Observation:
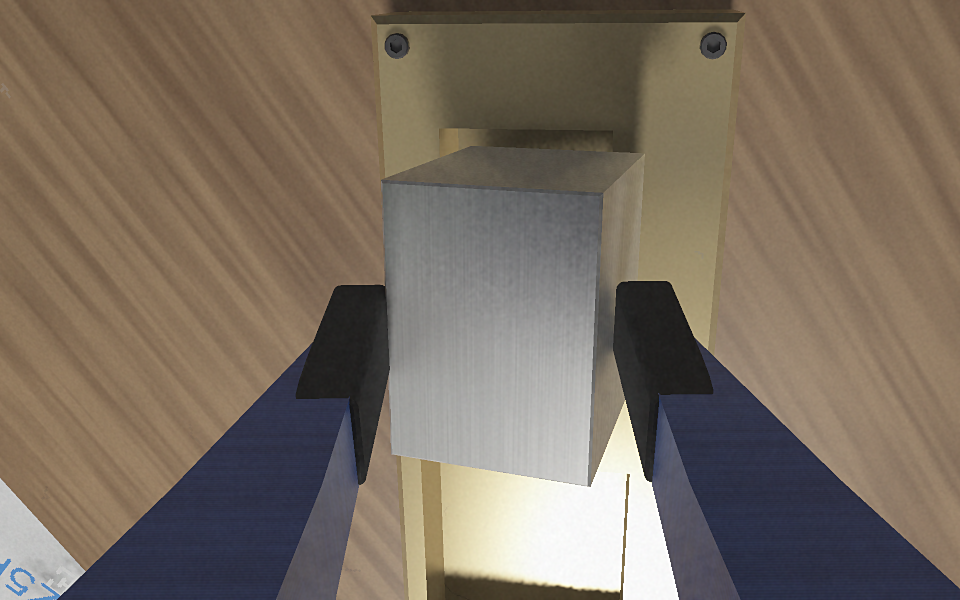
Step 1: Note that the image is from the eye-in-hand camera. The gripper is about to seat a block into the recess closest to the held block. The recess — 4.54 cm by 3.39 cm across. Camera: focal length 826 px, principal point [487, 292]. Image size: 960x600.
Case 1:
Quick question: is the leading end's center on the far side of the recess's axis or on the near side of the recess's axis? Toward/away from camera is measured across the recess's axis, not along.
Near side

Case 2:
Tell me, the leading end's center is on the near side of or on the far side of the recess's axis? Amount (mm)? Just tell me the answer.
Near side, 1.8 mm

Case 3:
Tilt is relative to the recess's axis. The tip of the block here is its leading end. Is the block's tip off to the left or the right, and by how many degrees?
The right, 10°

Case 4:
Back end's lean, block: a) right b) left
b

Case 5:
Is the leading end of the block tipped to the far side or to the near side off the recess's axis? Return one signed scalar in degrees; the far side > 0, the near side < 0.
1

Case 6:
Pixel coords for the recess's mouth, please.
[524, 241]

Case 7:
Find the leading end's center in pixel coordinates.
[552, 265]

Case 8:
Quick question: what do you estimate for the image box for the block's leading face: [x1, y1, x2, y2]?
[474, 147, 642, 381]

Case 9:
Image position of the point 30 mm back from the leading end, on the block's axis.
[506, 315]

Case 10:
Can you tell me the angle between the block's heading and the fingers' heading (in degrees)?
20 degrees

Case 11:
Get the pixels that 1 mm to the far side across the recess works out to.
4.7

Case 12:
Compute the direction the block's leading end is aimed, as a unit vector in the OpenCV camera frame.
[0.31, -0.28, 0.91]

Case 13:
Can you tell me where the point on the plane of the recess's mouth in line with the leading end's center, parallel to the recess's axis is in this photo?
[558, 243]

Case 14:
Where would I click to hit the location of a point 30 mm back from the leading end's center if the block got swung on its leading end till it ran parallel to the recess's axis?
[537, 328]

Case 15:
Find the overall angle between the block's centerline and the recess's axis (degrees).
10 degrees
